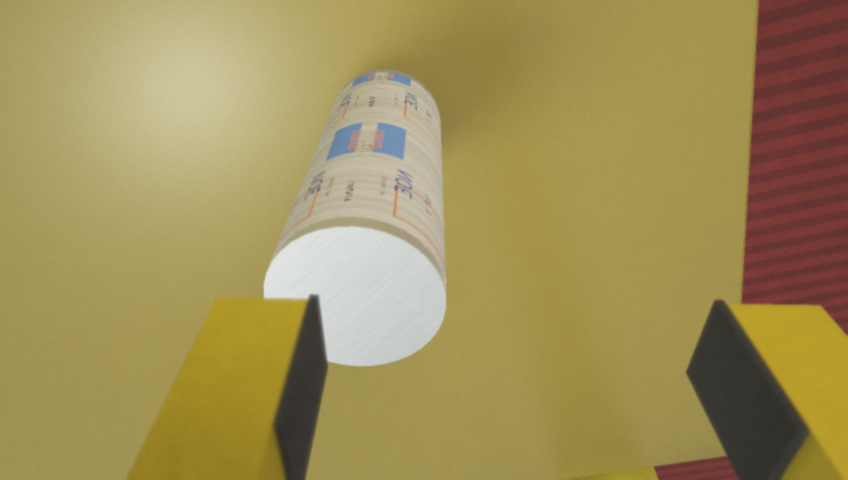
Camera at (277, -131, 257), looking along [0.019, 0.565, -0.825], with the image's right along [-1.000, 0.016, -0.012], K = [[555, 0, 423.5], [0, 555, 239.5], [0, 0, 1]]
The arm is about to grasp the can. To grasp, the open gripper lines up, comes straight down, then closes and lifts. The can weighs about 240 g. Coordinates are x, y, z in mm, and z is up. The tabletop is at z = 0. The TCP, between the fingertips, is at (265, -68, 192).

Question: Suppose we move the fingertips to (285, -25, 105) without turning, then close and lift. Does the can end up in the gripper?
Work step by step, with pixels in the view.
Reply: Open fingertips: (321, 243) and (500, 245)
Their height above the table: 105 mm
Way in: a finger hits the can at (301, 278).
Answer: No.

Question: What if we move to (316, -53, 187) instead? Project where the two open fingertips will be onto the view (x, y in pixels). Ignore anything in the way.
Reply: (64, 374) and (389, 379)

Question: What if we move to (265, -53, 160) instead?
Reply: (355, 280) and (623, 284)

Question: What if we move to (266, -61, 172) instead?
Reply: (340, 288) and (645, 292)

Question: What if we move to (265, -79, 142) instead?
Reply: (353, 136) and (622, 139)

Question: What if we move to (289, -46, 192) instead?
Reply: (210, 417) and (538, 422)

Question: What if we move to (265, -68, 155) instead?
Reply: (351, 211) and (630, 215)

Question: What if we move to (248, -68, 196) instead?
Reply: (429, 352) and (822, 357)

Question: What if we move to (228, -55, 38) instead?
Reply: (482, 85) and (632, 87)
